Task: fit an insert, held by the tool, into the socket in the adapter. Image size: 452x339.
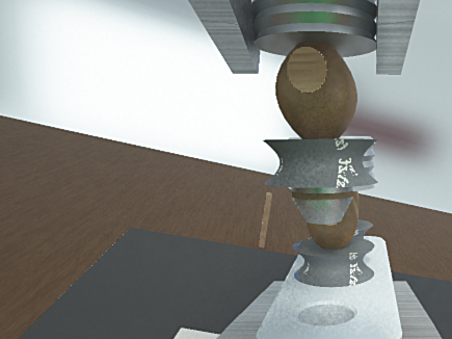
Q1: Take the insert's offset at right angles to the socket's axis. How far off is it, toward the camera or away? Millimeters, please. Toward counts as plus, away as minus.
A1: -2.5 mm

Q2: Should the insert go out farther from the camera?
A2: No

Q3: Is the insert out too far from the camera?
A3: Yes
